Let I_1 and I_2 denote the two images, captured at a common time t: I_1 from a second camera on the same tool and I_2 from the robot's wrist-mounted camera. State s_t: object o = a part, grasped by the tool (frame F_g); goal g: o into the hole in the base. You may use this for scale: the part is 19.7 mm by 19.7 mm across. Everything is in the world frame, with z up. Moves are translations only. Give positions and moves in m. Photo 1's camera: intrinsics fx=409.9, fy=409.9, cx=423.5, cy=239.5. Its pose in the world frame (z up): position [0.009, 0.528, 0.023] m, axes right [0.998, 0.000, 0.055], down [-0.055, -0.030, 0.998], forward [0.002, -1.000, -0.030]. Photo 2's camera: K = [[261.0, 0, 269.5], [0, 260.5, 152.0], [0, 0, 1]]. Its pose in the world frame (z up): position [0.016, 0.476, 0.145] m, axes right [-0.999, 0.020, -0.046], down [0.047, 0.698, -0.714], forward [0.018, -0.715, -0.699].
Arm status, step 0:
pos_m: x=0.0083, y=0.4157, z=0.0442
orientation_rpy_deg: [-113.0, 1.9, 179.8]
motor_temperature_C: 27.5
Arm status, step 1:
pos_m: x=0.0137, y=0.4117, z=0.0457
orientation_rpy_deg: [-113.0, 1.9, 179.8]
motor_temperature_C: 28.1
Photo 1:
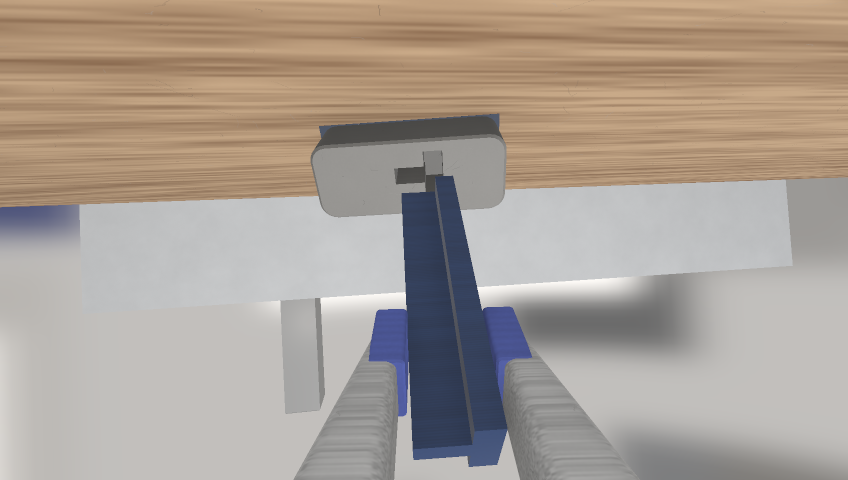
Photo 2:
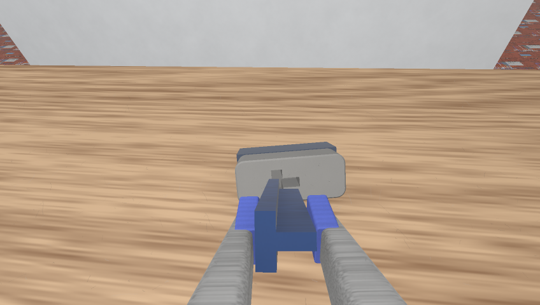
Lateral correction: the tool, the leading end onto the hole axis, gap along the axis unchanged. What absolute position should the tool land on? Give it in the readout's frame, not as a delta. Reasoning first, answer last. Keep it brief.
Now at x=0.0137, y=0.4117, z=0.0457
Move by x=-0.0035, y=-0.0003, z=0.0002
x: 0.0137 - 0.0035 = 0.0102
y: 0.4117 - 0.0003 = 0.4114
z: 0.0457 + 0.0002 = 0.0459
Answer: x=0.0102, y=0.4114, z=0.0459
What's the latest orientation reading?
[-113.0, 1.9, 179.8]
